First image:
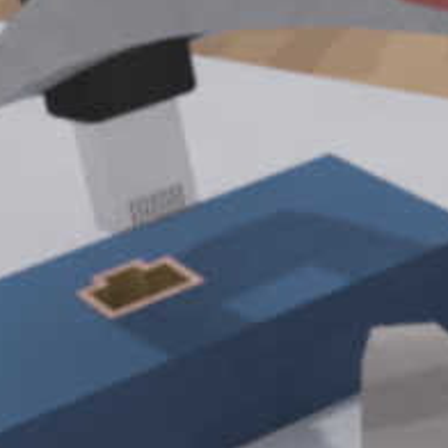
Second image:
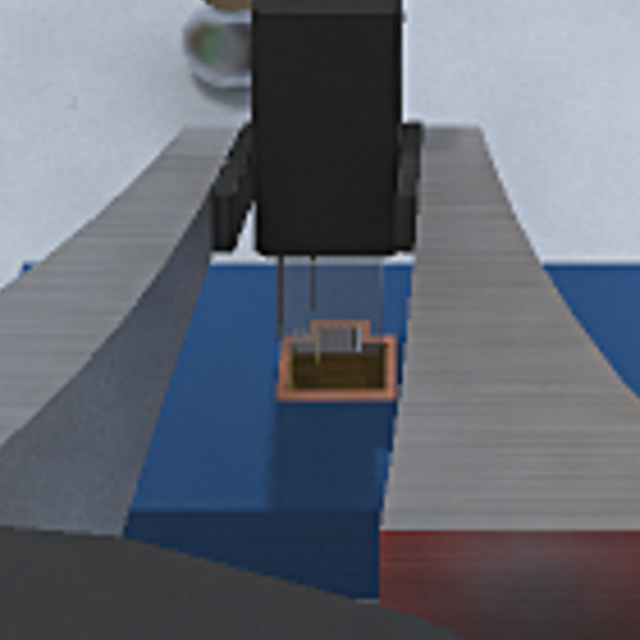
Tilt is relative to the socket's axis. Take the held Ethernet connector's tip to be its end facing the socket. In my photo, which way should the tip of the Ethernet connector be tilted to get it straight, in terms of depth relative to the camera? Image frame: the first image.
Away from the camera
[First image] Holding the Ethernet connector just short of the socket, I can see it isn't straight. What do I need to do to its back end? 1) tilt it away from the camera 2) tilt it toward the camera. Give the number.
2
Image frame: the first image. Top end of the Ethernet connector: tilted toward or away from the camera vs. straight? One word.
away
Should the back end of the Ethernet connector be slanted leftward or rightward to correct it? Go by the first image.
It should be slanted rightward.
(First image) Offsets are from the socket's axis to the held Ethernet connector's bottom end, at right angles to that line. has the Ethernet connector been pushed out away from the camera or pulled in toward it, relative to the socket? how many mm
pulled in toward the camera, 5 mm
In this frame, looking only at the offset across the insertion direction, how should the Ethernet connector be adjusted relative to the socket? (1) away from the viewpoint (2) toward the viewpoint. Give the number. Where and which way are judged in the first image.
1
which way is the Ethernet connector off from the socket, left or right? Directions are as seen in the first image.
right
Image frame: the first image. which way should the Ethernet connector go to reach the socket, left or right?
left
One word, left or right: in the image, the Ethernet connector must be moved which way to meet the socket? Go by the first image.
left
